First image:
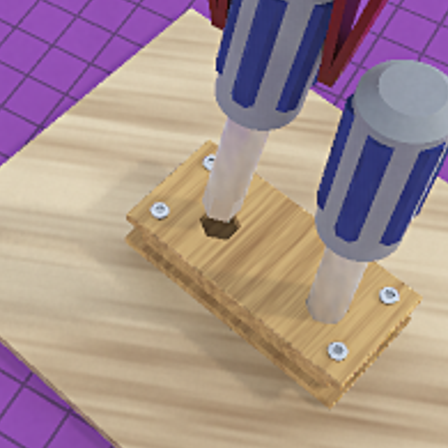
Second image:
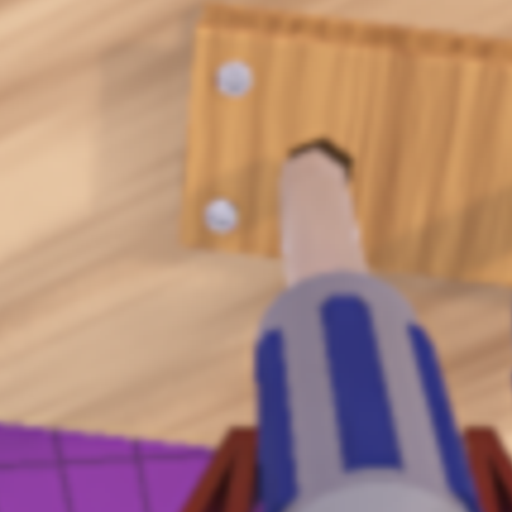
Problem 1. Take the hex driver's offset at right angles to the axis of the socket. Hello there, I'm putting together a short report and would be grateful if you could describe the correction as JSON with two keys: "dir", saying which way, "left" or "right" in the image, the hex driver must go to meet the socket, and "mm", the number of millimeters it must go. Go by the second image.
{"dir": "right", "mm": 1.0}
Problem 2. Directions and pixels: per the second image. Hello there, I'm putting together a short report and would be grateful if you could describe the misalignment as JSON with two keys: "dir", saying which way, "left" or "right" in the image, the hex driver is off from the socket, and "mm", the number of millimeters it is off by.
{"dir": "left", "mm": 1.0}
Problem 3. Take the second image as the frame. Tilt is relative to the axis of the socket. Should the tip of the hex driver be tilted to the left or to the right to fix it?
The tip should be tilted to the right.
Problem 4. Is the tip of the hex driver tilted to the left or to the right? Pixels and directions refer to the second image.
The tip is tilted to the left.
